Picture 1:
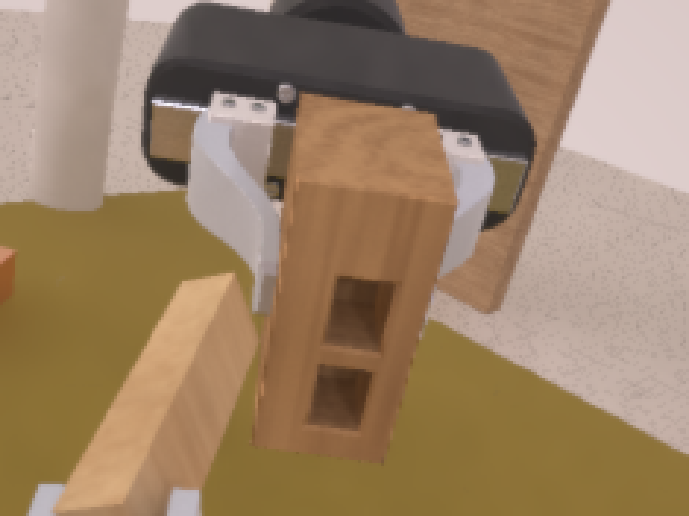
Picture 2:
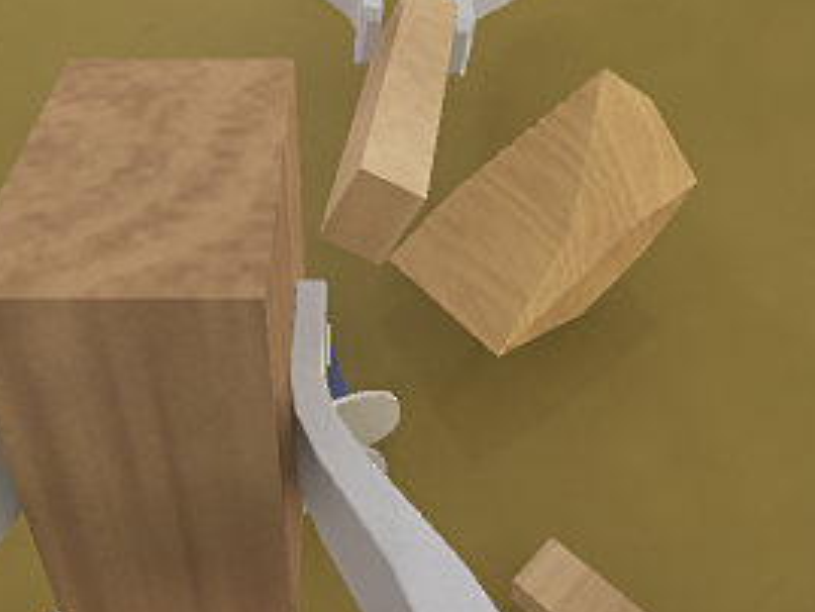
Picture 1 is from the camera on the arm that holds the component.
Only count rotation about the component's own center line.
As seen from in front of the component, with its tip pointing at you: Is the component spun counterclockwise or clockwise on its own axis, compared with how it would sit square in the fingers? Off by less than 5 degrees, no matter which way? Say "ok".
Clockwise
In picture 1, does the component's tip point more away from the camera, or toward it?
Away
